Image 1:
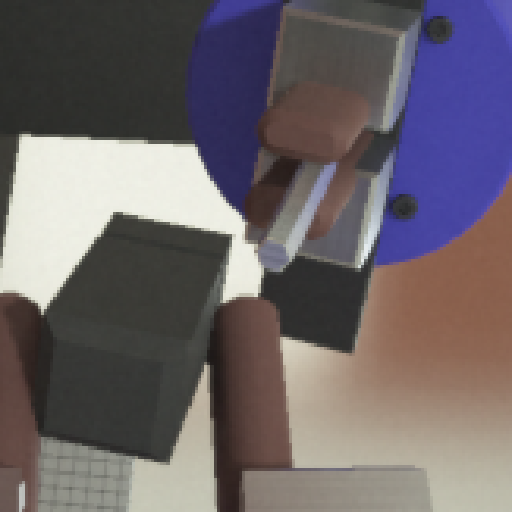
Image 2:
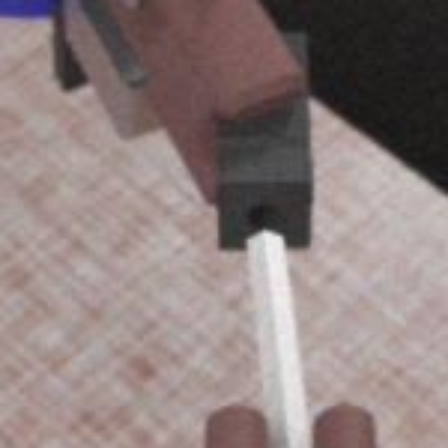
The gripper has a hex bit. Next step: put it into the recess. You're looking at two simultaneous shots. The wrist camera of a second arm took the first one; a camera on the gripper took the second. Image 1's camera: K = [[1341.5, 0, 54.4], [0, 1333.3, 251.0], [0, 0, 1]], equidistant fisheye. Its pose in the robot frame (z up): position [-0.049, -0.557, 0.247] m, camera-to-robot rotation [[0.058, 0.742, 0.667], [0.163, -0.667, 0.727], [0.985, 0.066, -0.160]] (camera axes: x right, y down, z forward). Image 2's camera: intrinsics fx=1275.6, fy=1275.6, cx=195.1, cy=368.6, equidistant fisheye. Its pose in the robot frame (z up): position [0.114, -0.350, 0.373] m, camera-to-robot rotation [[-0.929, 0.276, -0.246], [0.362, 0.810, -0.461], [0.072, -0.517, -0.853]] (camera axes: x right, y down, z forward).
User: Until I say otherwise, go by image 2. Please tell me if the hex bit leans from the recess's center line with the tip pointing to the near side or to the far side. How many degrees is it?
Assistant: 4.7° to the far side

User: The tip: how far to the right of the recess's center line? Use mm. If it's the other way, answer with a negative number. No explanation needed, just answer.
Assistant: -0.1

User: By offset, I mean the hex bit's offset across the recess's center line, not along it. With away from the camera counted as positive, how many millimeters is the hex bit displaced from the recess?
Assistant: -11.2 mm

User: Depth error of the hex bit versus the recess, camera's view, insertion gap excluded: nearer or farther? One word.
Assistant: nearer

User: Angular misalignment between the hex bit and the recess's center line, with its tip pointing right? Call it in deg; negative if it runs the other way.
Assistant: -4.3

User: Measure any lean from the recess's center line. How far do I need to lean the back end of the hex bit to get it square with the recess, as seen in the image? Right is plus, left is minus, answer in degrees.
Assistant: -4.3°
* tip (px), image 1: (272, 255)
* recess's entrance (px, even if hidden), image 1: (165, 276)
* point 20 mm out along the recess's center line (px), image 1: (192, 224)
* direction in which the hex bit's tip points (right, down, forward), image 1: [-0.34, 0.37, -0.87]
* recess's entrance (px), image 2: (264, 217)
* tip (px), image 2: (264, 244)
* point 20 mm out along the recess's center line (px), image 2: (266, 331)
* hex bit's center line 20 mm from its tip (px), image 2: (279, 366)
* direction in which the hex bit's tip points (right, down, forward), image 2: [-0.05, -0.76, 0.65]
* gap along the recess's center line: 14.9 mm
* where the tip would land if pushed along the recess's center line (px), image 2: (263, 159)
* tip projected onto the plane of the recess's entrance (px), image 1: (260, 297)

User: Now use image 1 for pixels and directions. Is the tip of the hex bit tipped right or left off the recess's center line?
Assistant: left

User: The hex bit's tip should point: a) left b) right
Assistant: b
